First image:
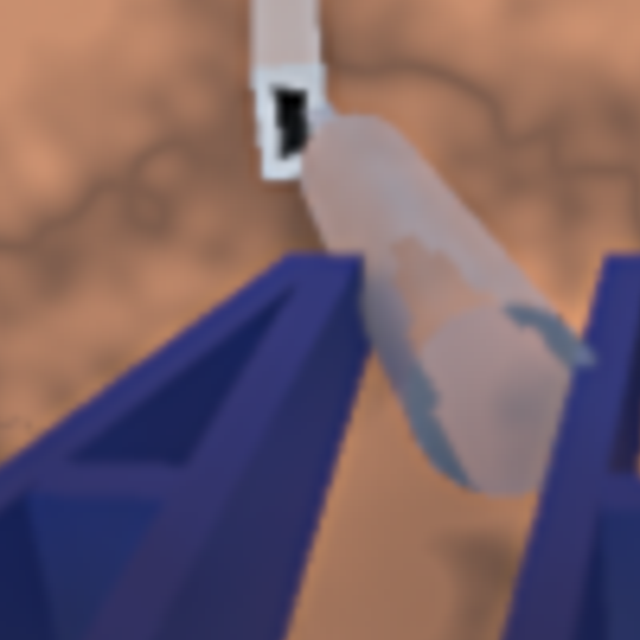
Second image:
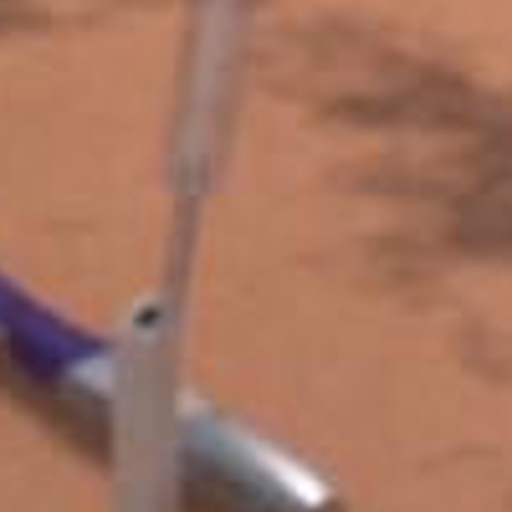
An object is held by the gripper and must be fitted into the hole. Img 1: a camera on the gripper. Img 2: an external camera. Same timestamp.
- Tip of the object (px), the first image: (332, 133)
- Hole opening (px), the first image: (292, 121)
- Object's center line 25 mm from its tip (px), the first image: (377, 203)
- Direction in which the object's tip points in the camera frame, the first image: [-0.33, -0.17, 0.93]
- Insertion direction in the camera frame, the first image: [-0.24, -0.38, 0.89]
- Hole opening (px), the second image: (147, 316)
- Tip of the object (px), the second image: (169, 316)
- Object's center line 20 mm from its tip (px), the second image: (197, 144)
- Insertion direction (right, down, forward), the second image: [-0.03, 0.96, 0.29]
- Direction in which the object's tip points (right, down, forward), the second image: [-0.17, 0.98, 0.11]
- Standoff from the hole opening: 0.9 mm
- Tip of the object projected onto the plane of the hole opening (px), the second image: (169, 323)
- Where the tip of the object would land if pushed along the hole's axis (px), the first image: (332, 128)
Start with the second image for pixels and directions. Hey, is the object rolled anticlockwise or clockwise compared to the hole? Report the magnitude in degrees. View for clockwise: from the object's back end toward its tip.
25 degrees anticlockwise
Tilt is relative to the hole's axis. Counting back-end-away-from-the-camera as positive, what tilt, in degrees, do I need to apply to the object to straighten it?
-10 degrees
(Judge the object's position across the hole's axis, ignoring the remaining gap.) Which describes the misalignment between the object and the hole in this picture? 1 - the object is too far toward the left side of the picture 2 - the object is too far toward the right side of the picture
2
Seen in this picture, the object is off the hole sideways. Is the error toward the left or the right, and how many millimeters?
Toward the right, 2.4 mm
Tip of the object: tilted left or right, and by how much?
Left by 9°
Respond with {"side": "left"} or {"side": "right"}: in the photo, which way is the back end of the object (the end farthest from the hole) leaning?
{"side": "right"}
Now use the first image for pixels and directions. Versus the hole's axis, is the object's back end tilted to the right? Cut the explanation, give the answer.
Yes
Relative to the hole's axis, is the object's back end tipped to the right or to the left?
Right
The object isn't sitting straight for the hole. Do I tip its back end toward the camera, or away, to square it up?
Away
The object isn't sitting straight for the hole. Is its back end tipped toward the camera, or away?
Toward
